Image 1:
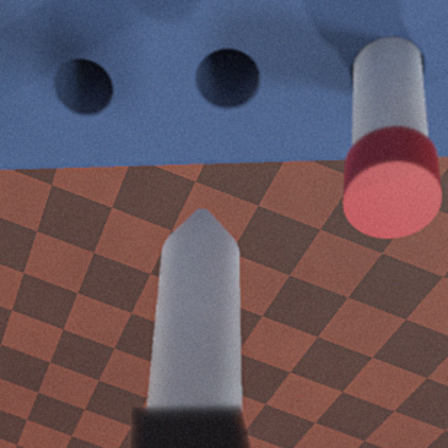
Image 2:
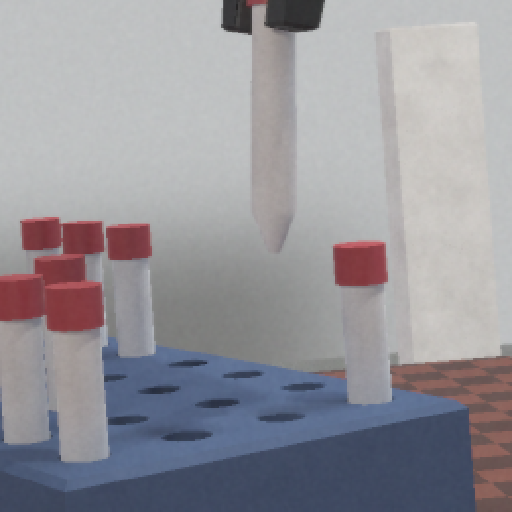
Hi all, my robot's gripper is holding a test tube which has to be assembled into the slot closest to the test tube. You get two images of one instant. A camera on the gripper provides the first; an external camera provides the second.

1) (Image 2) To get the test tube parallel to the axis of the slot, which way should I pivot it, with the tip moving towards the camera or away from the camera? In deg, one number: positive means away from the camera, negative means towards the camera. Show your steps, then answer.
If it were straight, the test tube would be seen about 84° from end-on
It's seen about 89° from end-on
Its tail end leans 89 - 84 = 5° away from the camera, so its tip points towards the camera
Answer: 5
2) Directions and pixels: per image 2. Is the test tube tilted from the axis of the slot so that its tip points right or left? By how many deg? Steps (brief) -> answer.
Tip at [274, 252]
30 mm back along its center line: [274, 111]
If it were straight, that would be at [264, 111]
The difference has a component of 10.1 px right
At about 4.72 px/mm, that's 10.1 / 4.72 = 2.1 mm
Its tail end leans asin(2.1 / 30) = 4° that way, so its tip points left
Answer: 4 deg left
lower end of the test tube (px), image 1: [201, 216]
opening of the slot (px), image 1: [227, 79]
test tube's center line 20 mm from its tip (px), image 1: [197, 313]
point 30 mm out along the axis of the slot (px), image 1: [203, 187]
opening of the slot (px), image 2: [281, 416]
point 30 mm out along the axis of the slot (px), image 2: [271, 275]
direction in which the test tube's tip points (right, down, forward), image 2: [-0.01, 1.00, -0.09]
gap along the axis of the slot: 34.9 mm
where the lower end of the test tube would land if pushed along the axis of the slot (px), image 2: [285, 417]
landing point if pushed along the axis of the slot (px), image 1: [229, 86]
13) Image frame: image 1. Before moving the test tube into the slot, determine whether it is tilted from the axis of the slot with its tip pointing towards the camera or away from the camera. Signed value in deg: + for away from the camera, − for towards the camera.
3
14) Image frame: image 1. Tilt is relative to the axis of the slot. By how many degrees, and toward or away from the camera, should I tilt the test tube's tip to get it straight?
3 degrees, toward the camera.
